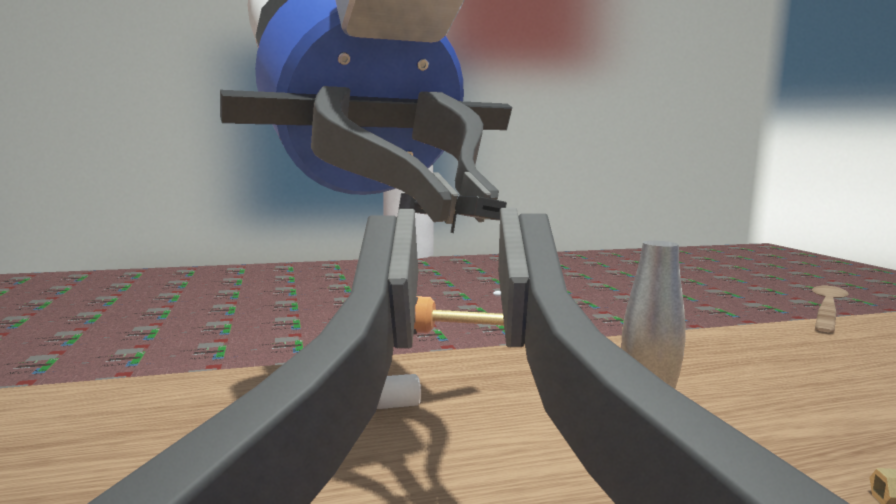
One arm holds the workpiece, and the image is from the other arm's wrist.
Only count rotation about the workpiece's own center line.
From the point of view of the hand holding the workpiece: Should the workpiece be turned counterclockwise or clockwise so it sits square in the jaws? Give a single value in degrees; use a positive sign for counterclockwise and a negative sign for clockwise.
-11.2
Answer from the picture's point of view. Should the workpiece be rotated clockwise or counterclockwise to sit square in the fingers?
Counterclockwise
